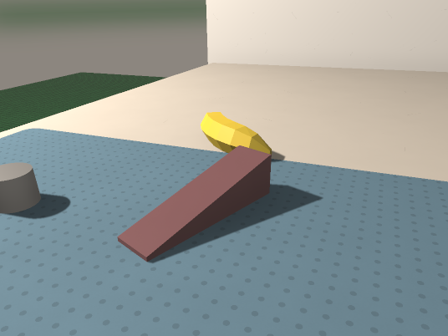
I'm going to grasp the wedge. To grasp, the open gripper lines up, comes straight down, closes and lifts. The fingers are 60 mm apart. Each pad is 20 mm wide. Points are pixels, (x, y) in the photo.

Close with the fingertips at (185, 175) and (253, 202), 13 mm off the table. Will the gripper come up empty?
No
